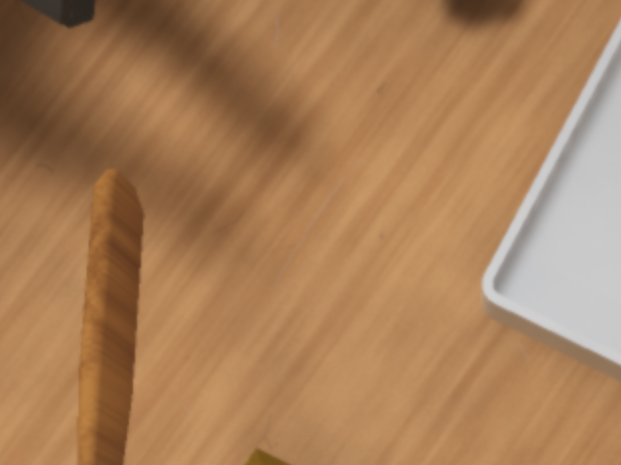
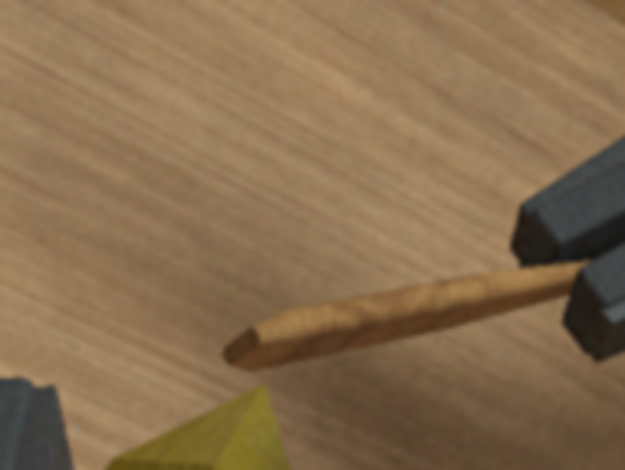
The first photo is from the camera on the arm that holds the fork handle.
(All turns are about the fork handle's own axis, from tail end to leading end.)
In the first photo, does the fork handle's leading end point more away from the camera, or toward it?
away

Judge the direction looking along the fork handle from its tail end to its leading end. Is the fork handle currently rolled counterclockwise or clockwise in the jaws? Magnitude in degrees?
counterclockwise, 15.5 degrees
